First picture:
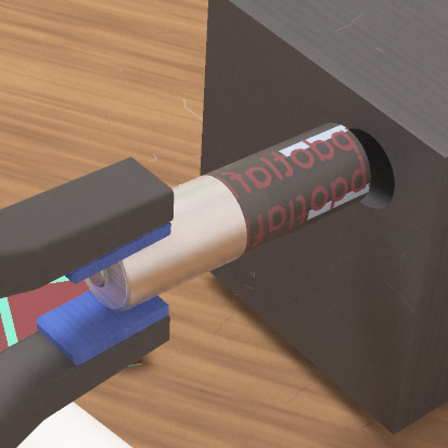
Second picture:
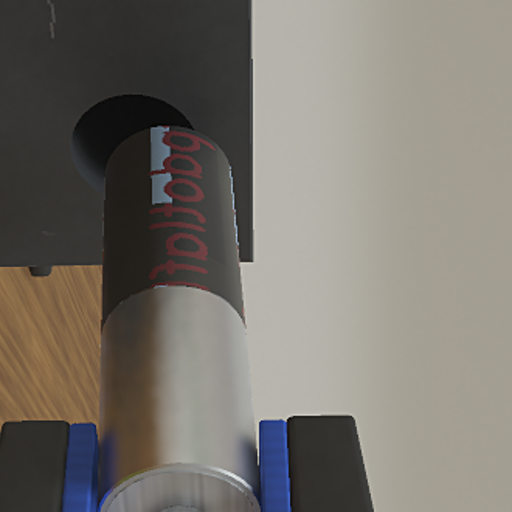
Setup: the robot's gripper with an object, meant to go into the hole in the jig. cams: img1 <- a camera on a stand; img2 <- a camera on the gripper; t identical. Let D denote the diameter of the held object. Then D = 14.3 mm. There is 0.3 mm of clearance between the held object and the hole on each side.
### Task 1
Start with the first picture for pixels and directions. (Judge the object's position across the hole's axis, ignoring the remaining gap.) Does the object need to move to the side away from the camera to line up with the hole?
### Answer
Yes
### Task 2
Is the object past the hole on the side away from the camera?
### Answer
No
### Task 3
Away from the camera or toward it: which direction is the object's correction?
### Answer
Away from the camera.
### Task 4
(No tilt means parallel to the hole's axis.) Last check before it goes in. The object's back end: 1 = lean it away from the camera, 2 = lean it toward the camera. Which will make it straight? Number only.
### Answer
1
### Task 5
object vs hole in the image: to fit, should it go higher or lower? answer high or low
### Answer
low
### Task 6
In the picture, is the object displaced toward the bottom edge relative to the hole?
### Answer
No
